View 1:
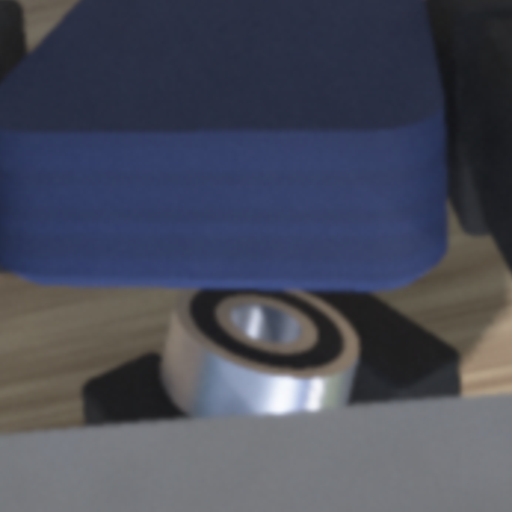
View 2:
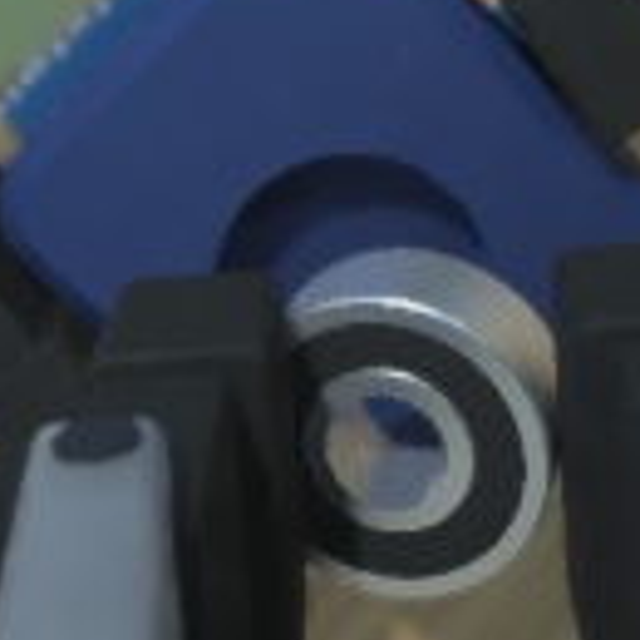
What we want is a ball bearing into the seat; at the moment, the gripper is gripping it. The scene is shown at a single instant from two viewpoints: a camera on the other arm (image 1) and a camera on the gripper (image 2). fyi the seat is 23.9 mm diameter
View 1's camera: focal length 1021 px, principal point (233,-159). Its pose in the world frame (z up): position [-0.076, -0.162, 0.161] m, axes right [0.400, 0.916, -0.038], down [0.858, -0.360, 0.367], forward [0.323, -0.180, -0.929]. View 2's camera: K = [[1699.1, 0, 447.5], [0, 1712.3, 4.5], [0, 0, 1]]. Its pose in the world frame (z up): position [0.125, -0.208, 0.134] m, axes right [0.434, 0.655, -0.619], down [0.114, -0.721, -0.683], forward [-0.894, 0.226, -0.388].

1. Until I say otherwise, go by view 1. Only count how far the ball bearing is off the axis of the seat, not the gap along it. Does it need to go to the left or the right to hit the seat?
left

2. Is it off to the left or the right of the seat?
right

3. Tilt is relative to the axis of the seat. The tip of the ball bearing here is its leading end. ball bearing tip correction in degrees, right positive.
-15.9

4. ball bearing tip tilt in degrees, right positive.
15.9

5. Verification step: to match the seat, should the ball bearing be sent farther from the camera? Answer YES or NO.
NO

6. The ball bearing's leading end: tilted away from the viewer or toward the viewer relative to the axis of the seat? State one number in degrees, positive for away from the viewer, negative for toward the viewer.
5.2

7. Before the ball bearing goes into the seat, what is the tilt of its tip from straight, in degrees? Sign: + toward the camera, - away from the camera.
-5.2°
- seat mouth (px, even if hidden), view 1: (220,158)
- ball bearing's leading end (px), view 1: (266,322)
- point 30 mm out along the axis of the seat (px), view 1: (236,393)
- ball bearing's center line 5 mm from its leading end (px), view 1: (257,361)
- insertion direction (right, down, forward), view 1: [-0.06, -0.99, -0.14]
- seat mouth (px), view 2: (353,291)
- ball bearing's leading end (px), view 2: (417,395)
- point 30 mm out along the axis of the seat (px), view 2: (347,440)
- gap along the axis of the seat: 22.9 mm
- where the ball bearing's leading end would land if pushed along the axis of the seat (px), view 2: (411,287)
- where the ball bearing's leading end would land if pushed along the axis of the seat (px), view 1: (255,145)

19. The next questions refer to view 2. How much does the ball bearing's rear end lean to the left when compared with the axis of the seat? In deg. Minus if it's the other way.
15.8

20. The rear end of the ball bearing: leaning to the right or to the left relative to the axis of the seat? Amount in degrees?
15.8° left
